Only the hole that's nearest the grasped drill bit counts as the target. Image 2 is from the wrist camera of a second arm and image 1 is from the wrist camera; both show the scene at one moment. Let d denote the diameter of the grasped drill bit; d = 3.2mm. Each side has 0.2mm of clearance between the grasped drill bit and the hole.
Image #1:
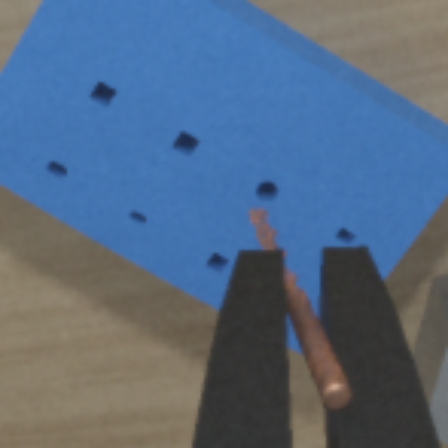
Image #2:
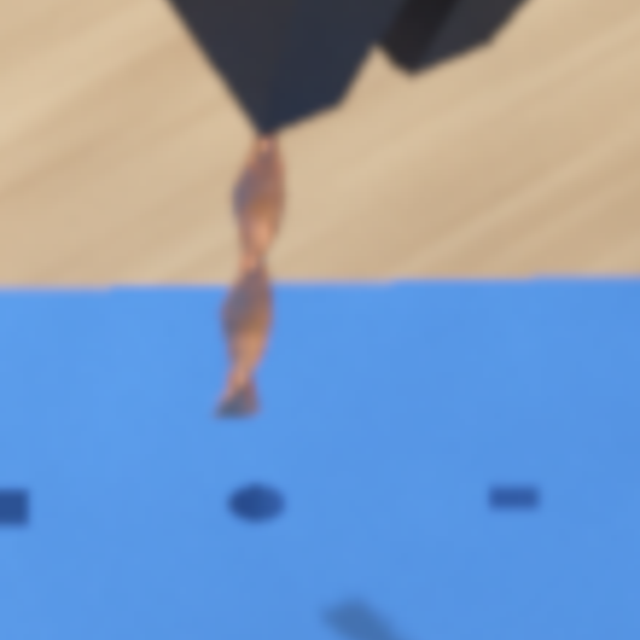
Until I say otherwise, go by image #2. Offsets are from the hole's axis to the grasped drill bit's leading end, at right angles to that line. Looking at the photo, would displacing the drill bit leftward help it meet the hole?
No
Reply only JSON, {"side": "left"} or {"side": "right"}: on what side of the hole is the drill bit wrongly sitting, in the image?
{"side": "left"}
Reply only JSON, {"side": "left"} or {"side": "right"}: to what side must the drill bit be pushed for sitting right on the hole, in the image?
{"side": "right"}
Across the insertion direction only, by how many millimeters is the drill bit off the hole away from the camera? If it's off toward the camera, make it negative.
-1.1 mm
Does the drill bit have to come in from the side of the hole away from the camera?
No
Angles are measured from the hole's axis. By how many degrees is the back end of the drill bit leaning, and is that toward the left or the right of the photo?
6°, toward the right.
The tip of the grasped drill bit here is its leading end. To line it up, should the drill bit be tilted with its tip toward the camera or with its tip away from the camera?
Tilt it 7° with its tip away from the camera.
